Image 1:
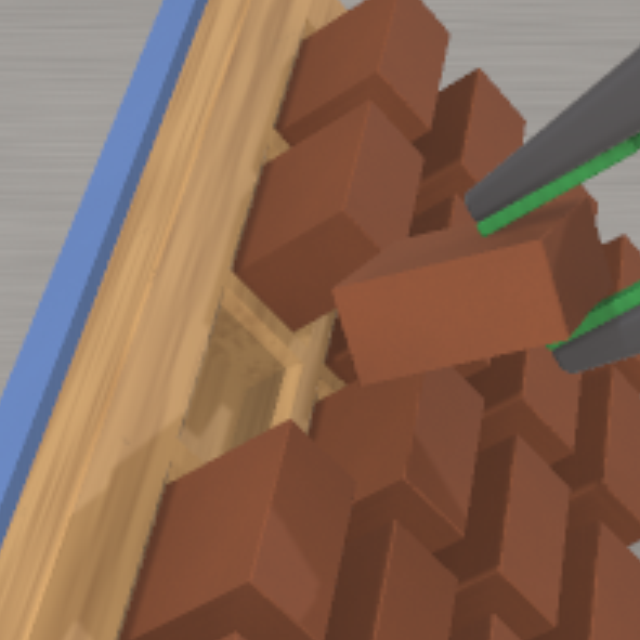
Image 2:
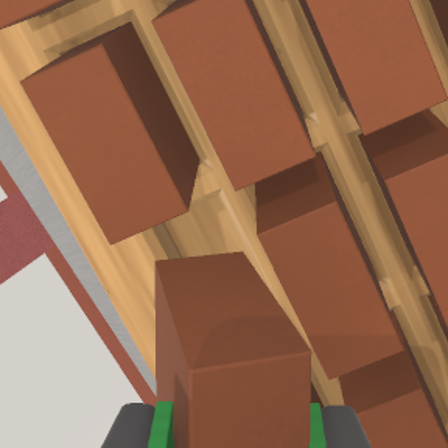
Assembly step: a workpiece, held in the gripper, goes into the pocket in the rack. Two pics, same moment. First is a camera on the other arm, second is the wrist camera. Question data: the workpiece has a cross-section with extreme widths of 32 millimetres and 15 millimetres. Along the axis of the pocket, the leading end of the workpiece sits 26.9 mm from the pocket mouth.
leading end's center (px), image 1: (377, 310)
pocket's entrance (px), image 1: (243, 398)
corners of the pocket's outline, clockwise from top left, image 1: (229, 299), (294, 362), (258, 502), (188, 437)
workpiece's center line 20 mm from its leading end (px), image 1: (498, 282)
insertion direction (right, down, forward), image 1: [-0.79, 0.42, 0.45]
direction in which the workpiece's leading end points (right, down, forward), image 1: [-0.93, 0.21, 0.30]
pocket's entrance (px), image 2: (216, 278)
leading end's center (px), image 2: (199, 345)
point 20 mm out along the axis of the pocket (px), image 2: (211, 337)
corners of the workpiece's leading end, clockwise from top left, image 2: (154, 260), (242, 250), (241, 425), (156, 441)
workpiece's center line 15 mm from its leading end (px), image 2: (219, 398)
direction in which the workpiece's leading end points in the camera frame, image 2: [-0.28, -0.10, 0.95]
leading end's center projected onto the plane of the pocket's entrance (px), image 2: (209, 264)
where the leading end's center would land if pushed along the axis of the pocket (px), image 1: (248, 382)
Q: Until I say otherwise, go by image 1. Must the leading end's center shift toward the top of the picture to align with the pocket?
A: no
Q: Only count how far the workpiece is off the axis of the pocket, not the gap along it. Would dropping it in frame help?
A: Yes
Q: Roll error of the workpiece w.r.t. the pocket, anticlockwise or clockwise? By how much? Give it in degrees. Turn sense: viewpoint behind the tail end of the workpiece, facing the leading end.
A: 26° clockwise
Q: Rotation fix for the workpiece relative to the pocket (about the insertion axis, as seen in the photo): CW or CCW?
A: CCW
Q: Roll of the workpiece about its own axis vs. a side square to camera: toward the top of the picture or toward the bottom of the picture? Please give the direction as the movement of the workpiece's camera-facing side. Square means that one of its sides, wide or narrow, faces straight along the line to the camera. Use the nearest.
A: down
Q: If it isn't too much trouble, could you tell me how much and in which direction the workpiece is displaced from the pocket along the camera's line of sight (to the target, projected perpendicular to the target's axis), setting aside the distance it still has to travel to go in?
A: 3.3 mm away from the camera
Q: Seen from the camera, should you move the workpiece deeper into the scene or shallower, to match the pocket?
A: Shallower
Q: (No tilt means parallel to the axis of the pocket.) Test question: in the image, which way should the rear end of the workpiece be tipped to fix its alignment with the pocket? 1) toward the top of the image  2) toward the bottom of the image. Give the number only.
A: 1
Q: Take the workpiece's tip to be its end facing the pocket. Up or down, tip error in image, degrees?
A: Up 15°
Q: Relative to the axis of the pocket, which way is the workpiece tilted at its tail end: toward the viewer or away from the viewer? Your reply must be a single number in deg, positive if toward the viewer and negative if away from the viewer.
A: -8
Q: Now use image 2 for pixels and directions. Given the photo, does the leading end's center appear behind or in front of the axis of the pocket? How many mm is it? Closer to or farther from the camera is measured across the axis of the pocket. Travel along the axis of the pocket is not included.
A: 3.2 mm in front
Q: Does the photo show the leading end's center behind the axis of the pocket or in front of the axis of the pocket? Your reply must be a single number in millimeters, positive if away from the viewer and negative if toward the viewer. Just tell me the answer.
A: -3.2
